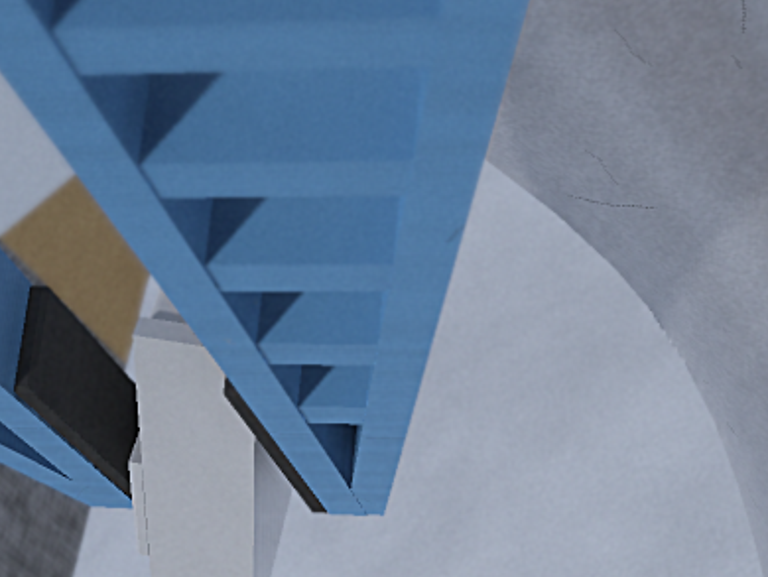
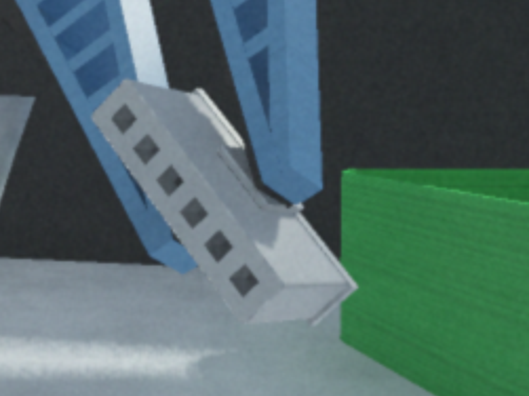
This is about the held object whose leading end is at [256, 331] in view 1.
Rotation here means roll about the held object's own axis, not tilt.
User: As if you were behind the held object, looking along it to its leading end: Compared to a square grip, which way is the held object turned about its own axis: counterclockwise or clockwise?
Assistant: Clockwise

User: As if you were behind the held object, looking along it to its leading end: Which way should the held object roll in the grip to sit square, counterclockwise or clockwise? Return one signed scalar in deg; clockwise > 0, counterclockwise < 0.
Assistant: -11.5

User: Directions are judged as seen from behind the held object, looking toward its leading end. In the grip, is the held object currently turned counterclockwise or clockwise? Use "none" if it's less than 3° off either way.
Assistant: Clockwise
